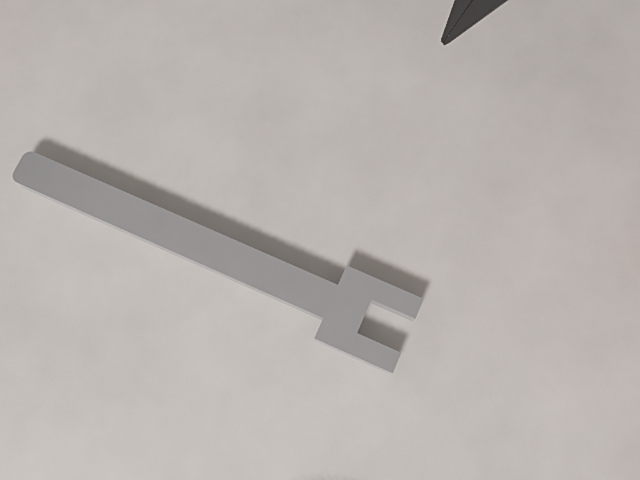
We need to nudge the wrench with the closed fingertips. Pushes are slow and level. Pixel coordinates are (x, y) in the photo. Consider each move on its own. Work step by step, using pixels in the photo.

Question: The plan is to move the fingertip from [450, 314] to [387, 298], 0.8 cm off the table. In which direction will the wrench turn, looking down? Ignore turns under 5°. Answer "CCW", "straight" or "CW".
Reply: Center of mass: [227, 257]
The line of the push goes through the center of mass.
That leaves almost no lever to turn it.
Answer: straight

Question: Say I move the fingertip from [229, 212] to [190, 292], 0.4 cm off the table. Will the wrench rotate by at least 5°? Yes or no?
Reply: Center of mass: [227, 257]
Looking along the push, its line passes 1.2 cm right of the center of mass.
Pushing on the right turns it counterclockwise.
Answer: Yes

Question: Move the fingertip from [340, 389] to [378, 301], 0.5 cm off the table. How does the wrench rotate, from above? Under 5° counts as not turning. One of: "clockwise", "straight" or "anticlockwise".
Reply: Center of mass: [227, 257]
Looking along the push, its line passes 9.8 cm right of the center of mass.
Pushing on the right turns it counterclockwise.
Answer: anticlockwise
